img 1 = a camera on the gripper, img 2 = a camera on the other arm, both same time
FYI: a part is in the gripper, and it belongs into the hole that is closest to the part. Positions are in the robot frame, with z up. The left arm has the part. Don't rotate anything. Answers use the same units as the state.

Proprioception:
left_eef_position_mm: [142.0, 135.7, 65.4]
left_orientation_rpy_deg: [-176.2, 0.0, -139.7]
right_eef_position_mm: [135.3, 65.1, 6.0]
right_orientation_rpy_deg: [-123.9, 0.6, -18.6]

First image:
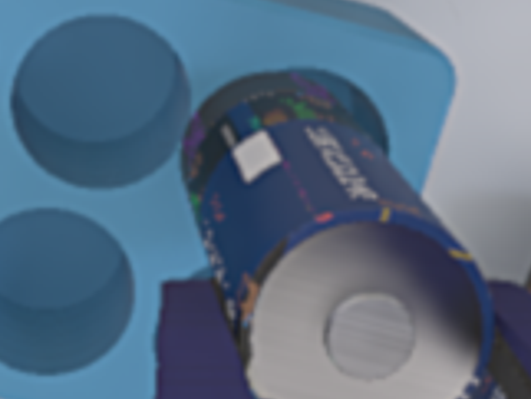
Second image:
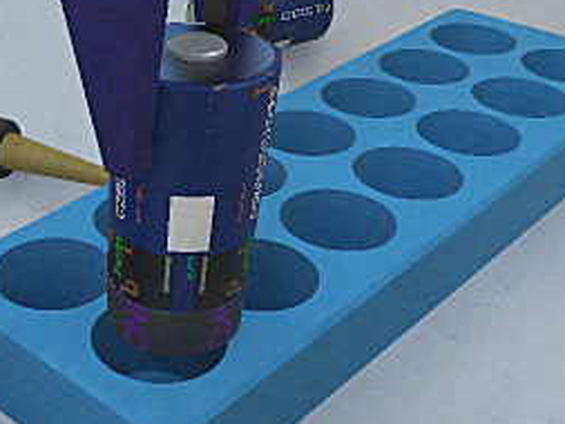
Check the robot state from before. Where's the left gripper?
[142.0, 135.7, 65.4]
